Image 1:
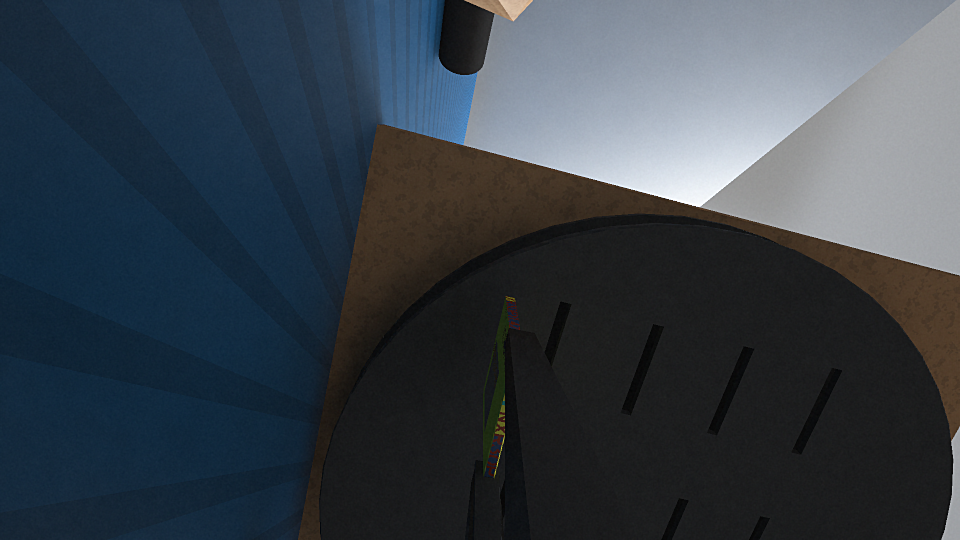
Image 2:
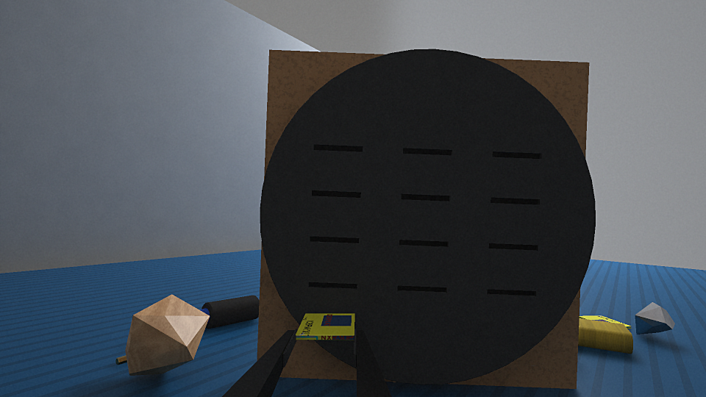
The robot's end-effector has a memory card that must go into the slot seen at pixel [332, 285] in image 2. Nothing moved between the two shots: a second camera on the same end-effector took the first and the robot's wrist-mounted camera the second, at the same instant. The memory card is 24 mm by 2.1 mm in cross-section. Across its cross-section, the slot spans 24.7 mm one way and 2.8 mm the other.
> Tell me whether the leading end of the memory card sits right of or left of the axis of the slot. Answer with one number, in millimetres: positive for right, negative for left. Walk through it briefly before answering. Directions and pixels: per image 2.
Leading end at [330, 315], slot at [332, 285]
Gap along the axis ≈ 5.8 mm
Pushed straight in, it lands at [330, 312]
Its miss has a component of 1.7 px left
Scale that way ≈ 1.99 px/mm
Offset = 1.7 / 1.99 = 0.9 mm
Answer: -0.9
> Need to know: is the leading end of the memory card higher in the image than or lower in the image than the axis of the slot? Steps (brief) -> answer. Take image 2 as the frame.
Leading end at [330, 315], slot at [332, 285]
Gap along the axis ≈ 5.8 mm
Pushed straight in, it lands at [330, 312]
Its miss has a component of 26.6 px down in the image
Scale that way ≈ 1.99 px/mm
Offset = 26.6 / 1.99 = 13.4 mm
Answer: lower
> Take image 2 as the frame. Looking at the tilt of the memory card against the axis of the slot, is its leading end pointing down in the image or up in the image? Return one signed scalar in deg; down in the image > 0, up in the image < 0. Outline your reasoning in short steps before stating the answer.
Leading end at [330, 315]
30 mm back along its center line: [325, 336]
If it were straight, that would be at [325, 336]
The difference has a component of 0.0 px up in the image
At about 2.43 px/mm, that's 0.0 / 2.43 = 0.0 mm
Its back end leans asin(0.0 / 30) = 0° that way
Answer: 0
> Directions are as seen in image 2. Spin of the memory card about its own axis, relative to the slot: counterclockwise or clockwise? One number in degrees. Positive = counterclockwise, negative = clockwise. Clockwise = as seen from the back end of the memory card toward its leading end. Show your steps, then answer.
Across its leading end, its midline runs from [305, 315] to [354, 315]
Matched to the slot, that would run from [305, 314] to [354, 316]
So it's rolled about 2° counterclockwise
Answer: 2
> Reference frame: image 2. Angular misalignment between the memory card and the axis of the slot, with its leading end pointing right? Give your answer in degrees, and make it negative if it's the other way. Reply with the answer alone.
0
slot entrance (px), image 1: [551, 349]
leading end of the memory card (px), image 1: [498, 345]
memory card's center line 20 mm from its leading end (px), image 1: [501, 386]
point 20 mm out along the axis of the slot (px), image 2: [330, 294]
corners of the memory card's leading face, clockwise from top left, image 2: [305, 313], [354, 313], [354, 317], [305, 317]
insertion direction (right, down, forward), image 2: [0.00, 0.00, 1.00]
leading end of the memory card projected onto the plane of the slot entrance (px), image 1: [498, 335]
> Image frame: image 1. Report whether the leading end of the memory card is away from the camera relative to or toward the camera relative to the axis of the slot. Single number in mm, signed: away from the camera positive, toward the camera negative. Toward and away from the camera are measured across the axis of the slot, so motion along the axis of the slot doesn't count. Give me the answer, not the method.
-5.9
